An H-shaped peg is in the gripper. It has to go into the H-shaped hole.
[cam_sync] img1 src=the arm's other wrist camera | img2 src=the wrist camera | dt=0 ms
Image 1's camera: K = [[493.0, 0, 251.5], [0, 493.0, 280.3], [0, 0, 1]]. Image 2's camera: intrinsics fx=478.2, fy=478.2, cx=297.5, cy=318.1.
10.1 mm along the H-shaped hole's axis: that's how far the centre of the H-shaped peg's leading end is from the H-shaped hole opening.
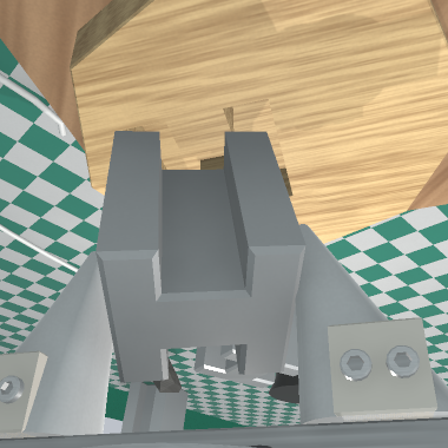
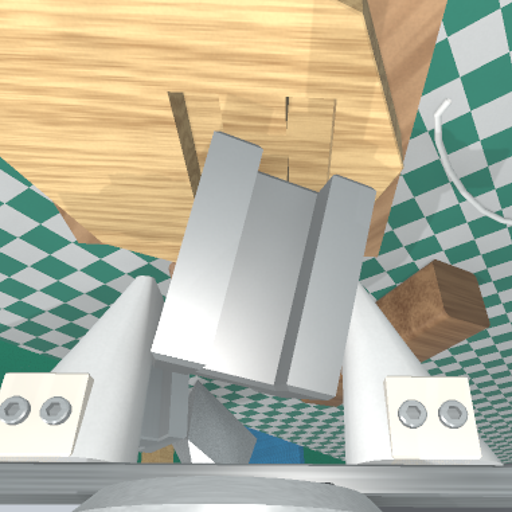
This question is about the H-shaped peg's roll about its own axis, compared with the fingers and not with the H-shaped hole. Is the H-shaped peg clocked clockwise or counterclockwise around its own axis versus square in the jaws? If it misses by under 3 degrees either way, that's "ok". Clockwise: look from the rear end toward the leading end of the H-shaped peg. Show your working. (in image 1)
Across its leading end, its midline runs from [127, 194] to [256, 192]
Square in the fingers, that would run from [132, 210] to [255, 177]
So it's rolled about 16° clockwise
=> clockwise

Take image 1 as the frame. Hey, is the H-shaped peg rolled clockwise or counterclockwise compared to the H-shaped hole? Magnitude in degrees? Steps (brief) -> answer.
Across its leading end, its midline runs from [127, 194] to [256, 192]
Matched to the H-shaped hole, that would run from [133, 211] to [254, 175]
So it's rolled about 19° clockwise
=> 19 degrees clockwise

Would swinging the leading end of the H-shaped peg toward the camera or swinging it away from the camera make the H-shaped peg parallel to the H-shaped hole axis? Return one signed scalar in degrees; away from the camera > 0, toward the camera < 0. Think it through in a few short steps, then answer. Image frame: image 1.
If it were straight, the H-shaped peg would be seen about 51° from end-on
It's seen about 32° from end-on
Its rear end leans 51 - 32 = 19° toward the camera, so its leading end points away from the camera
=> -19

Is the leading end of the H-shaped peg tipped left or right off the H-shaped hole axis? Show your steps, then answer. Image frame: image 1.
Leading end at [193, 193]
50 mm back along its center line: [203, 317]
If it were straight, that would be at [188, 355]
The difference has a component of 15.1 px right
At about 4.36 px/mm, that's 15.1 / 4.36 = 3.5 mm
Its rear end leans asin(3.5 / 50) = 4° that way, so its leading end points left
=> left

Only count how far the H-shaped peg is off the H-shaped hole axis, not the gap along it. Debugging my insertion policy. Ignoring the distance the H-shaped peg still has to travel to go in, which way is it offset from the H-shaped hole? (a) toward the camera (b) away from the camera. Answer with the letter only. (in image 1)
b

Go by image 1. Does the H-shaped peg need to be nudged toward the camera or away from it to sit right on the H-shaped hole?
Toward it

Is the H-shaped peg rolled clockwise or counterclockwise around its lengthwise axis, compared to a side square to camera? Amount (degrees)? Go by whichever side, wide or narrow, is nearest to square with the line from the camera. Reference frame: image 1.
3 degrees clockwise
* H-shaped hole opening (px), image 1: [215, 165]
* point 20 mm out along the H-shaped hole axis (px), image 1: [215, 219]
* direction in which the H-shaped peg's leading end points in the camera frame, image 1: [-0.13, -0.67, 0.73]
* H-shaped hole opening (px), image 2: [257, 160]
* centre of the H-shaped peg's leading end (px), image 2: [278, 191]
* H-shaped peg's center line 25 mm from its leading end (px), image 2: [256, 278]
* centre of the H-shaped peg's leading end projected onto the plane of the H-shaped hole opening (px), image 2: [280, 164]
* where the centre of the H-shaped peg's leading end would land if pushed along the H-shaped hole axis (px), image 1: [194, 167]

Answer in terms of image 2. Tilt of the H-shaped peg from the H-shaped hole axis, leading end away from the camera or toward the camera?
toward

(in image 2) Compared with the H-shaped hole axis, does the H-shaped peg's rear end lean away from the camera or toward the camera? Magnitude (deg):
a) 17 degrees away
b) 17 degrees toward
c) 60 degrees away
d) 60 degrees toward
a
